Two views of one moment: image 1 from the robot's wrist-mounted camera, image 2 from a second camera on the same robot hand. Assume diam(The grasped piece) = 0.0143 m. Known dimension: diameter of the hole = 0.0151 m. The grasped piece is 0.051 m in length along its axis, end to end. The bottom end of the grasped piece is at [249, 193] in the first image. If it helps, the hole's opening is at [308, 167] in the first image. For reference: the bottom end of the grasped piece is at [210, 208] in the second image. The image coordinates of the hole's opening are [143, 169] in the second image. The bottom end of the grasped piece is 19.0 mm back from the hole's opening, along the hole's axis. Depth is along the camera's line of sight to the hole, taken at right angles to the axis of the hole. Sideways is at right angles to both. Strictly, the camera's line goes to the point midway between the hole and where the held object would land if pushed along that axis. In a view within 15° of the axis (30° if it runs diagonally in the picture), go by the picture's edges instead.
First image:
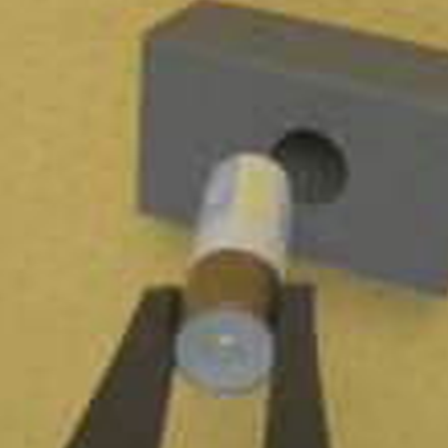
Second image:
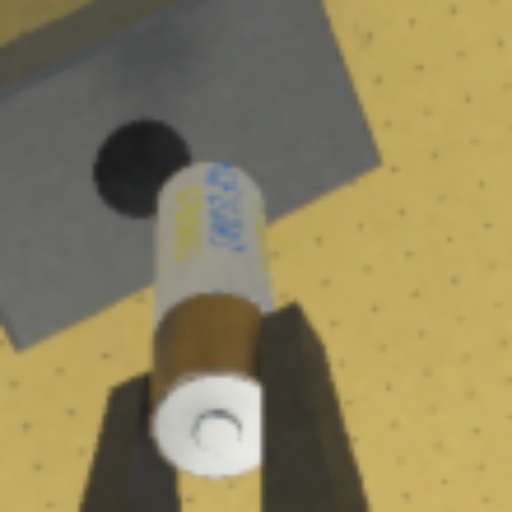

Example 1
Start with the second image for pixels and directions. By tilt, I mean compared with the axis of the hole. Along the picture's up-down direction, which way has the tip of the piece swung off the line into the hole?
Upward
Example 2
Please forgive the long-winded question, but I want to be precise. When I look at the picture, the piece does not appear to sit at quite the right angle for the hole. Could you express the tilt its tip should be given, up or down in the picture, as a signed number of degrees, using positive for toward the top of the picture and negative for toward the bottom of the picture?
-11°
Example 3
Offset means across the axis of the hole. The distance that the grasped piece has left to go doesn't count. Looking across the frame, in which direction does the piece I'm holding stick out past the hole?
To the right.
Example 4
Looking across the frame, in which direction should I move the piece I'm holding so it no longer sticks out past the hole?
To the left.
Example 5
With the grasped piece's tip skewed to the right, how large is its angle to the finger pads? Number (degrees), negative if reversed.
0
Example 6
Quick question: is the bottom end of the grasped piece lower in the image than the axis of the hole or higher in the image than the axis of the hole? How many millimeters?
0.9 mm lower
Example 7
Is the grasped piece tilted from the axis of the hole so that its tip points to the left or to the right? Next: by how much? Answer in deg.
17° right
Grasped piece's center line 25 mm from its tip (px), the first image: [238, 262]
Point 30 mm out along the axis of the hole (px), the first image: [240, 239]
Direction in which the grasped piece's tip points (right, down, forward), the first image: [0.04, -0.42, 0.91]
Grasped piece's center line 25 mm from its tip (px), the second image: [213, 304]
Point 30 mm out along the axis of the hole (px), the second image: [206, 228]
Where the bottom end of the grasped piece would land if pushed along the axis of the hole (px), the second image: [170, 173]
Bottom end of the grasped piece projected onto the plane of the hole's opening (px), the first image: [291, 150]
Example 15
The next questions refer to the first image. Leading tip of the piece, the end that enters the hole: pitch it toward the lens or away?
Toward the lens
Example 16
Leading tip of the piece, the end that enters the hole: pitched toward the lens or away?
Away
